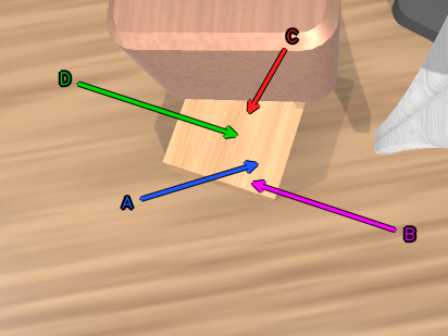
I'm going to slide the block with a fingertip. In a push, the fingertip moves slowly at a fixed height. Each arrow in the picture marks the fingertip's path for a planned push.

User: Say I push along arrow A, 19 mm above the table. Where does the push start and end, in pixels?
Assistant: From (141, 198) to (255, 164)

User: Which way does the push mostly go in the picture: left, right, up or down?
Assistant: right

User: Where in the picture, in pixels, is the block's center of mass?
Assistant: (237, 131)

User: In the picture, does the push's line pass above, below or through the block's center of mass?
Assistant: Below it

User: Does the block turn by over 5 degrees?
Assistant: Yes
